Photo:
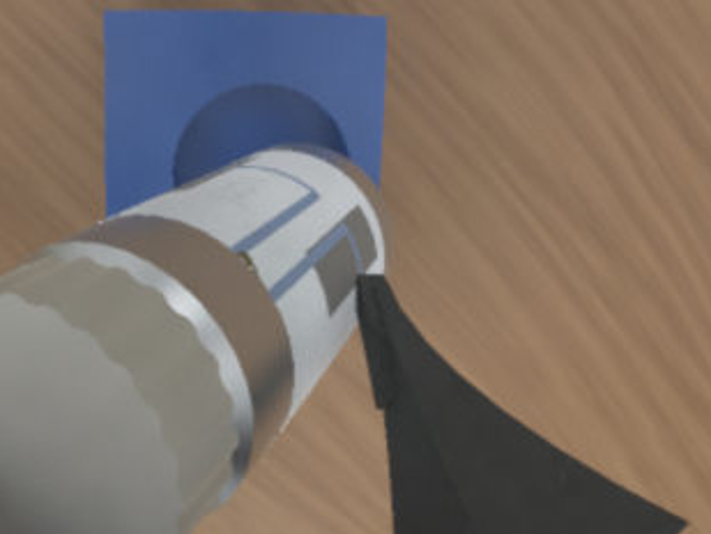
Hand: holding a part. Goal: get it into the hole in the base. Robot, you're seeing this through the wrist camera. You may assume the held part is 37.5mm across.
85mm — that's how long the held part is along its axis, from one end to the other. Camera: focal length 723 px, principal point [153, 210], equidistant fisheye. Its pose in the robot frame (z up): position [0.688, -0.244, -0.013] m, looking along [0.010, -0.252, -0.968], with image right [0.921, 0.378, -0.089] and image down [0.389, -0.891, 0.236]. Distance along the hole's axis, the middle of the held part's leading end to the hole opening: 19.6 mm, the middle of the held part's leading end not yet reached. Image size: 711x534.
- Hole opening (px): [262, 173]
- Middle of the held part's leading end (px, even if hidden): [304, 234]
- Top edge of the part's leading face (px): [307, 152]
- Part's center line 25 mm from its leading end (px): [256, 274]
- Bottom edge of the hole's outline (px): [259, 259]
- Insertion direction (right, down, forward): [0.09, -0.24, 0.97]
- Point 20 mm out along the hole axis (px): [268, 192]
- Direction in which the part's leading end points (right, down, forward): [0.50, -0.24, 0.83]
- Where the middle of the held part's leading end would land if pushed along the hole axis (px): [294, 211]
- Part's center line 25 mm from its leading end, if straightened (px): [321, 275]

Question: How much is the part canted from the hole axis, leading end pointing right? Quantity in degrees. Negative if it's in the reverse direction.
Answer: 25

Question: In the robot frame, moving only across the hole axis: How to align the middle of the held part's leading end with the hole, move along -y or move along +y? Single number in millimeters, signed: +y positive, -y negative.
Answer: 5

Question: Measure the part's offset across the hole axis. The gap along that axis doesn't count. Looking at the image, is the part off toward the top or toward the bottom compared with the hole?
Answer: It's off toward the bottom of the image.

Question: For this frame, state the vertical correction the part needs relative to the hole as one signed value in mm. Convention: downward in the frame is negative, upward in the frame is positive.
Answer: +8 mm

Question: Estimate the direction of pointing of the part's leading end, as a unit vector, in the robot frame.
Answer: [0.38, 0.19, -0.90]

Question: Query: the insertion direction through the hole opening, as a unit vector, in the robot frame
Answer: [0.00, 0.00, -1.00]

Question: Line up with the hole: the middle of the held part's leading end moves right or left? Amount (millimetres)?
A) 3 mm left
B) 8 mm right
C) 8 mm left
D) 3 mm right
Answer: C

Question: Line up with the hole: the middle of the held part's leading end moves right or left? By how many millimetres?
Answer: Left, 8 mm

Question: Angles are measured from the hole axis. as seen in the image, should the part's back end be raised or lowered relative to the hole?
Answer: it should be raised.

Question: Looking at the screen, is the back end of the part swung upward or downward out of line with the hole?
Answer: downward
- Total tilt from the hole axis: 25°
